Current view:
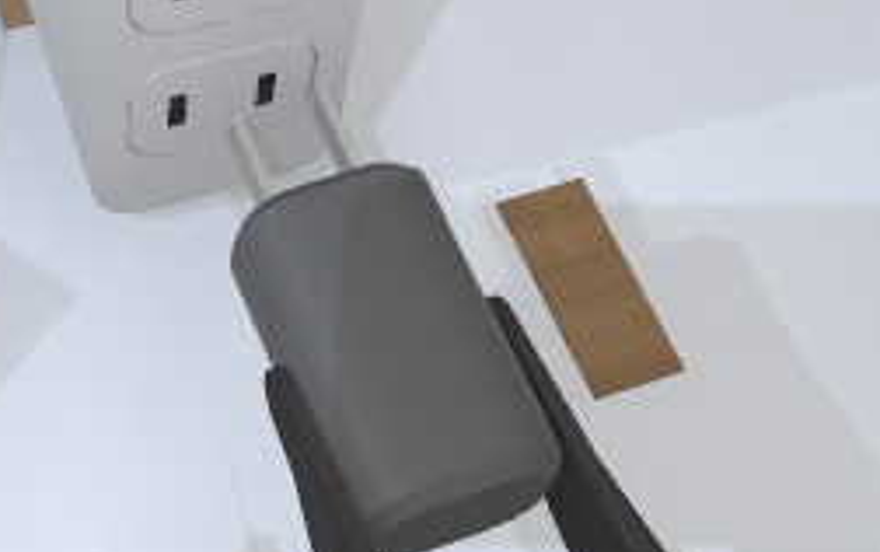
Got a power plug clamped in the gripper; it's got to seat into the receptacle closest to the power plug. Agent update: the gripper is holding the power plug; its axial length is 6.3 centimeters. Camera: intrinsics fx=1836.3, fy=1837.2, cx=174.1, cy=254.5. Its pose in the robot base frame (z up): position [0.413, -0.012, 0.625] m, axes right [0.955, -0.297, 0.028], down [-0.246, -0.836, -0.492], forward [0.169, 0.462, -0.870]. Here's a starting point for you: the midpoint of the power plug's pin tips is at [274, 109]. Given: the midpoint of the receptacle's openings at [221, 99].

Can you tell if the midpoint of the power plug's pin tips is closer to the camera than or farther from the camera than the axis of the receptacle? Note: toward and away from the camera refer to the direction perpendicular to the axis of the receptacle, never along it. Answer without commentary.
farther
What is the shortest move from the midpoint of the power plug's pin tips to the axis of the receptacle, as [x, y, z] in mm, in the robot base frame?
[-7.5, 0.0, 3.6]
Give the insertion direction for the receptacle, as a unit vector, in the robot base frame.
[0.00, 1.00, 0.00]
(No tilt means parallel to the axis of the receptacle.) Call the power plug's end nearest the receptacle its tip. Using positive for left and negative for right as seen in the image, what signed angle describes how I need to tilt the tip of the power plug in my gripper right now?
-2°
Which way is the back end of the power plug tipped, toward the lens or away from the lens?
Away from the lens
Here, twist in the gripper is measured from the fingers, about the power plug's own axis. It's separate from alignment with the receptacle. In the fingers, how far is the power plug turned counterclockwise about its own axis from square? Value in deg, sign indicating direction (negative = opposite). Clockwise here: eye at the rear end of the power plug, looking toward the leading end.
0
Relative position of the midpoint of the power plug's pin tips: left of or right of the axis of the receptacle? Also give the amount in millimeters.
right, 6.3 mm
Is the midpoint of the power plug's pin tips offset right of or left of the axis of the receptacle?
right
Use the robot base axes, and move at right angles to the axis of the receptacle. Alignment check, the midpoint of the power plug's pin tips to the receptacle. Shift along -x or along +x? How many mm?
-x, 7.5 mm
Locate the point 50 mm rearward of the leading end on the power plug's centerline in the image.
[420, 425]
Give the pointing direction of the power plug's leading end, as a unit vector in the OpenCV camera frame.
[-0.35, -0.83, 0.43]
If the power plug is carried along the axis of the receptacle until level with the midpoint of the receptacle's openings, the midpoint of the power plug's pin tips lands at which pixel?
[271, 102]
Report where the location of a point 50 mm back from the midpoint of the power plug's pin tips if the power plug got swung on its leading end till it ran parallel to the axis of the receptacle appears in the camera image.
[402, 427]
